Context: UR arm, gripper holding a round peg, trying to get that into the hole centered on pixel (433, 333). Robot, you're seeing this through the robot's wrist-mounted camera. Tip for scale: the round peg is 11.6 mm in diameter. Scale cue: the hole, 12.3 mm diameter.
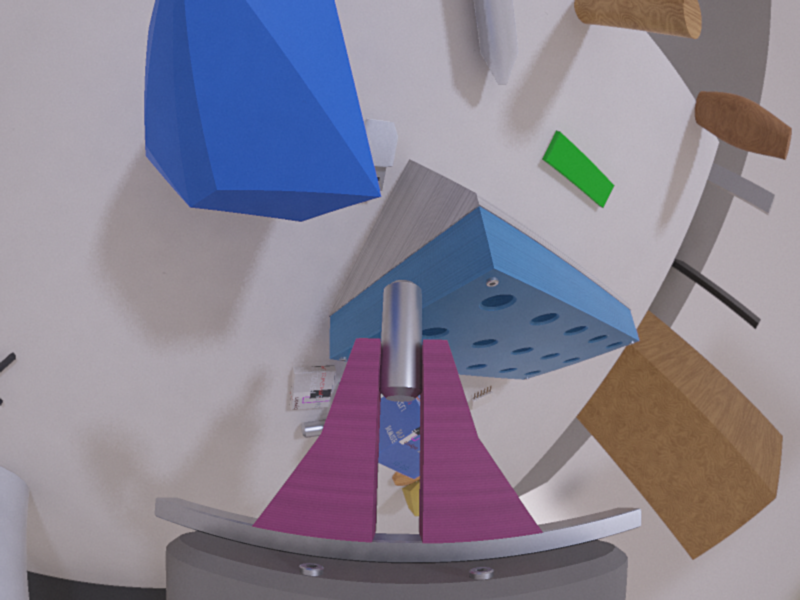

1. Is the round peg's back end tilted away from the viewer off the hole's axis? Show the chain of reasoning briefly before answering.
Leading end at (402, 286)
30 mm back along its center line: (400, 381)
If it were straight, that would be at (410, 383)
The difference has a component of 1.7 px toward the viewer
At about 0.75 px/mm, that's 1.7 / 0.75 = 2.3 mm
Its back end leans asin(2.3 / 30) = 4° that way, so its leading end points away from the viewer
Answer: no
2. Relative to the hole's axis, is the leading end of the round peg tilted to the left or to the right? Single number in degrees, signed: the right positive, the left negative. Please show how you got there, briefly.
Leading end at (402, 286)
30 mm back along its center line: (400, 381)
If it were straight, that would be at (410, 383)
The difference has a component of 8.7 px to the left
At about 3.67 px/mm, that's 8.7 / 3.67 = 2.4 mm
Its back end leans asin(2.4 / 30) = 5° that way, so its leading end points to the right
Answer: 5
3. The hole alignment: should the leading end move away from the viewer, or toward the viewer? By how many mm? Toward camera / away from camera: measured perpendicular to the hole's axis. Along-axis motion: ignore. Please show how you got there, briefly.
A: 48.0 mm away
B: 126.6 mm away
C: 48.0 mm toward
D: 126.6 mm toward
Leading end at (402, 286), hole at (433, 333)
Gap along the axis ≈ 0.6 mm
Pushed straight in, it lands at (402, 284)
Its miss has a component of 49.9 px toward the viewer
Scale that way ≈ 1.04 px/mm
Offset = 49.9 / 1.04 = 48.0 mm
Answer: A
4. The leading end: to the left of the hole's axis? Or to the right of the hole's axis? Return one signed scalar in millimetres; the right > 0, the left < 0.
-9.2
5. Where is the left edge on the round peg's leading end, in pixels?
(390, 286)
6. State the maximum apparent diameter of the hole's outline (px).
28
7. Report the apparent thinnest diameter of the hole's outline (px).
9
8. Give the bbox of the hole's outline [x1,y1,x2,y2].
[419, 328, 446, 338]
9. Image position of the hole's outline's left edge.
(419, 334)
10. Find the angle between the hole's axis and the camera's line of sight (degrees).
71
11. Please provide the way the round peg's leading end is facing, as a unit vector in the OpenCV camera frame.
[0.02, -0.87, 0.49]
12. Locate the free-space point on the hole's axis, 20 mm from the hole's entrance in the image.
(437, 378)
